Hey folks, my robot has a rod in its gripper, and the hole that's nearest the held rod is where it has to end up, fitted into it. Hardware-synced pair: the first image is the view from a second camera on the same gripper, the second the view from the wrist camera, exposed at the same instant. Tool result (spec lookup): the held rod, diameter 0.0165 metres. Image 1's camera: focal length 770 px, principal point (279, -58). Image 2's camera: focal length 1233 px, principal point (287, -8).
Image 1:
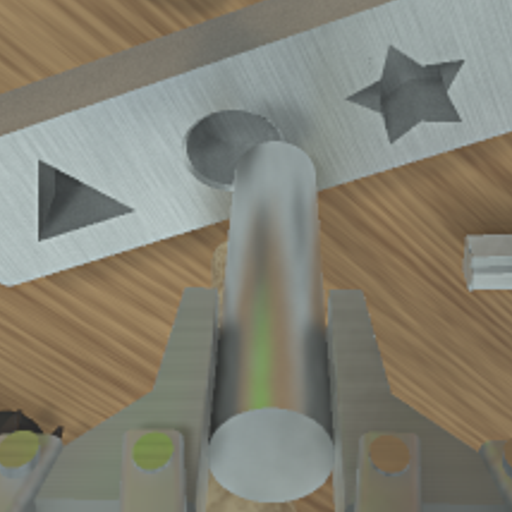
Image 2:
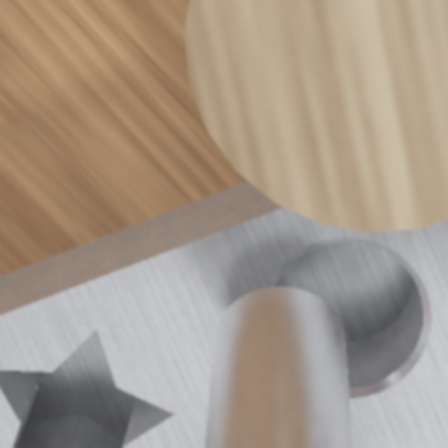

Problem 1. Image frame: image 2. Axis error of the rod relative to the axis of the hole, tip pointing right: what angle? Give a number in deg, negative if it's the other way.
-1
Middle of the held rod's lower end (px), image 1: (275, 176)
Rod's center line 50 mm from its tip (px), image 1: (272, 390)
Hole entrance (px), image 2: (346, 319)
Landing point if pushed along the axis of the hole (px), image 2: (281, 318)
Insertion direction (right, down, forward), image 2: [0.02, -0.17, 0.99]
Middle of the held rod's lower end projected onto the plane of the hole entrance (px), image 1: (274, 151)
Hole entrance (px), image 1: (234, 151)
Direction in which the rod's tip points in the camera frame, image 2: [0.00, -0.31, 0.95]
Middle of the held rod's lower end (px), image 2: (279, 344)

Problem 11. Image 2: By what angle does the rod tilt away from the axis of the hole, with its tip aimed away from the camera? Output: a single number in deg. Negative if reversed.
-8

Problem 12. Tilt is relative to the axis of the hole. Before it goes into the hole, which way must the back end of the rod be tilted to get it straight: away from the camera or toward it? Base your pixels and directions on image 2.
The back end must be tilted 8° toward the camera.

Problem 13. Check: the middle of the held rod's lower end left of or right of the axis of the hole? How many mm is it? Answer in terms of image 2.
Left, 8.5 mm
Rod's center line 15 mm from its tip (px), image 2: (278, 421)
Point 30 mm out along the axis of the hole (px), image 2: (354, 440)
